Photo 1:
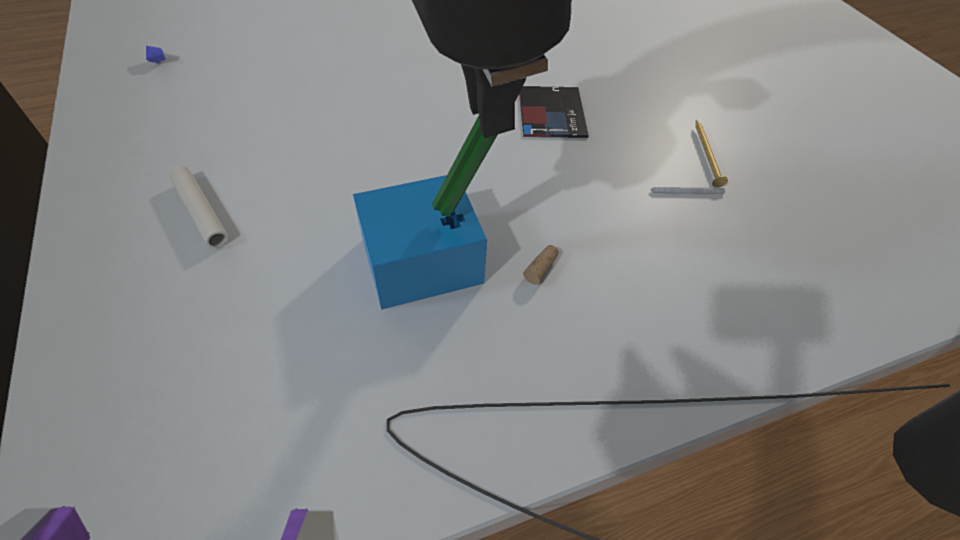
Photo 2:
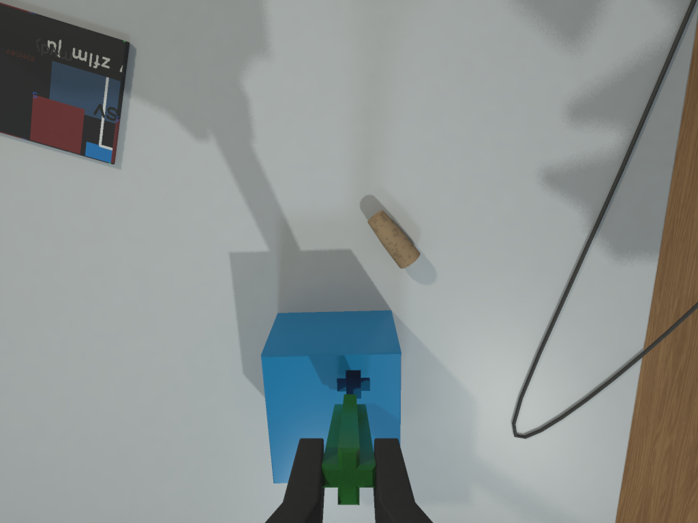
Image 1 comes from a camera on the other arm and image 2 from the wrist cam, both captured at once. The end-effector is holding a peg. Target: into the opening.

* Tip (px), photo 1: (441, 209)
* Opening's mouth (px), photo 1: (452, 219)
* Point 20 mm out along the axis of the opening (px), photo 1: (452, 196)
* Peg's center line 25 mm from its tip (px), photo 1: (459, 178)
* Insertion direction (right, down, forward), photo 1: [-0.03, 0.60, 0.80]
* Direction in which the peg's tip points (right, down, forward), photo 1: [-0.44, 0.64, 0.63]
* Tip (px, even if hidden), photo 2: (350, 410)
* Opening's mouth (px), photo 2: (353, 384)
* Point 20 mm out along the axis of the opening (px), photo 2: (353, 413)
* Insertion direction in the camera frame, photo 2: [0.00, -0.29, 0.96]
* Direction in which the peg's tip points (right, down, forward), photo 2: [0.01, 0.14, 0.99]
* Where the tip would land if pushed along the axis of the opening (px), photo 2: (350, 396)
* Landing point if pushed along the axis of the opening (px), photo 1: (442, 220)
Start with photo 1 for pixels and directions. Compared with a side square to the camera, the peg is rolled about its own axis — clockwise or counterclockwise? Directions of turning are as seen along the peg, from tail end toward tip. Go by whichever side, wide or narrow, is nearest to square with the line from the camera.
Counterclockwise
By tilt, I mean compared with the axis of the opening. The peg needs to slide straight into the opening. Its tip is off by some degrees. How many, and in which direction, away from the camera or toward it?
7 degrees, toward the camera.
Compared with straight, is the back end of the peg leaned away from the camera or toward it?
Away from the camera
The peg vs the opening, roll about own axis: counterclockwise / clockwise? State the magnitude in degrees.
2° clockwise
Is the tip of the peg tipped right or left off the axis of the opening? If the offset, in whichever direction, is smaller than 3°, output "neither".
Left
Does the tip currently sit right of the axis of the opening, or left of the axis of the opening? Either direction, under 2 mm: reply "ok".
Left
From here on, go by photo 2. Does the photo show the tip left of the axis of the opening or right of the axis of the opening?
Left
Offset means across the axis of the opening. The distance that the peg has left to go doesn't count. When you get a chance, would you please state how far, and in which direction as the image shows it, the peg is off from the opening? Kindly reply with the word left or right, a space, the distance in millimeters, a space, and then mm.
left 1.5 mm
